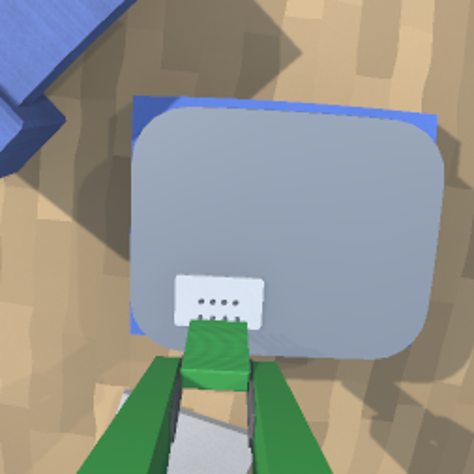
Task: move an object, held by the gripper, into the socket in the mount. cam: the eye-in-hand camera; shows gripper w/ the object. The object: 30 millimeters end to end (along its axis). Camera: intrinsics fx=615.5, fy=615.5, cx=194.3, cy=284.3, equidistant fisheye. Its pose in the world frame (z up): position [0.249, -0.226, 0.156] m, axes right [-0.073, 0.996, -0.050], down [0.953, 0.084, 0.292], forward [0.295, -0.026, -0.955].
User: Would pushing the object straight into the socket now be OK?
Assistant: Yes. It's lined up and straight, so slide it straight in.

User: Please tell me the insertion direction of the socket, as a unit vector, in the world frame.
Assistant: [0.00, 0.00, -1.00]

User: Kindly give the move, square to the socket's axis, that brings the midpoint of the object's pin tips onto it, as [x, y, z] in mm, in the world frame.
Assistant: [0.0, -0.1, 0.0]

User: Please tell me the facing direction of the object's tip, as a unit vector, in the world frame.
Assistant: [0.00, 0.01, -1.00]

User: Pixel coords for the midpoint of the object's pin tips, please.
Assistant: (218, 317)

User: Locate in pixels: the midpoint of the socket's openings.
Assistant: (218, 302)

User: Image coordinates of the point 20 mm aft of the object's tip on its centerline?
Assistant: (216, 356)

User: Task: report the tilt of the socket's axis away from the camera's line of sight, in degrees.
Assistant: 18.7

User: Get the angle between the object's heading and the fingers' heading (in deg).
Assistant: 0.0

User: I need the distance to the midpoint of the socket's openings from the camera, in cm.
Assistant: 13.7 cm

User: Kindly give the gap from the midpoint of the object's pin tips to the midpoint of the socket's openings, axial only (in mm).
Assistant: 10

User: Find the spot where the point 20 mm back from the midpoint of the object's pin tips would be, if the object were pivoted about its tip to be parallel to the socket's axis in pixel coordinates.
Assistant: (217, 356)

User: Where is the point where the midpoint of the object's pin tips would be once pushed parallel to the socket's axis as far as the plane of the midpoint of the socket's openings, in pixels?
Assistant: (219, 302)

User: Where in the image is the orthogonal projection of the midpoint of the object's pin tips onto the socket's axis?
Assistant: (218, 317)
